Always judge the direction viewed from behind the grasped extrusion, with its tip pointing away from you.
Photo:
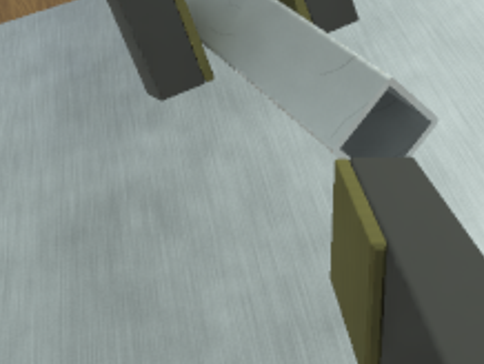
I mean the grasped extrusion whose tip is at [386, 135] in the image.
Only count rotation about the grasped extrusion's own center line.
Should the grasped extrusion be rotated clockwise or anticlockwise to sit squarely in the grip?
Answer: Anticlockwise
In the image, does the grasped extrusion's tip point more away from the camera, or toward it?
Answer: Toward
